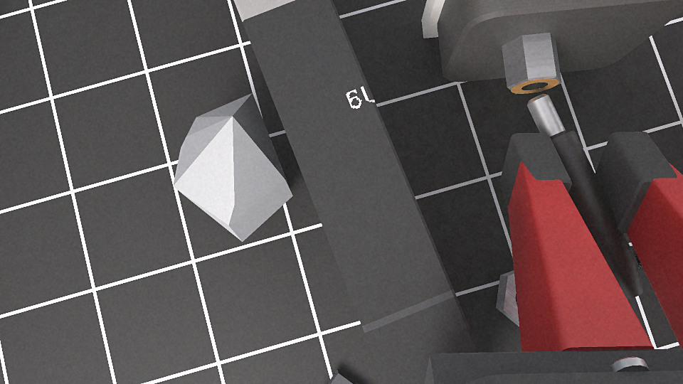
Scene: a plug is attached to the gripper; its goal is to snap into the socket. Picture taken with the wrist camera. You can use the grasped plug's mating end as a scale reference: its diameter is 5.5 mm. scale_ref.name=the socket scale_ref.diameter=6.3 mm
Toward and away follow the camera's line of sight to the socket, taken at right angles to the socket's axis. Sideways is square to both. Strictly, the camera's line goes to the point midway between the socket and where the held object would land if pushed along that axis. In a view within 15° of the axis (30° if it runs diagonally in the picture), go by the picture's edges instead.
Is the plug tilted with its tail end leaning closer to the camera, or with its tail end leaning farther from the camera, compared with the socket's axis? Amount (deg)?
9° farther
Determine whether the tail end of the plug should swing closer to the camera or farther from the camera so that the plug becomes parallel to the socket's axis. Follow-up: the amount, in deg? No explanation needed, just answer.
9° closer
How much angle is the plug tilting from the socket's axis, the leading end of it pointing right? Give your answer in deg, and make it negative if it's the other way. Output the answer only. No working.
-16
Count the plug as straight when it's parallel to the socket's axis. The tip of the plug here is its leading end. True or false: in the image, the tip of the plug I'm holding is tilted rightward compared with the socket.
False
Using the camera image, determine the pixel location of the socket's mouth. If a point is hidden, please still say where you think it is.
[534, 86]
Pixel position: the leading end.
[536, 97]
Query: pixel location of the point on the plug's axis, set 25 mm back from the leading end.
[580, 190]
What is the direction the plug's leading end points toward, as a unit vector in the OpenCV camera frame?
[-0.40, -0.91, 0.08]
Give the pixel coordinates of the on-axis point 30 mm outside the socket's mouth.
[551, 207]
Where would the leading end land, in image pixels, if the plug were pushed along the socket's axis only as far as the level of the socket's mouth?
[534, 86]
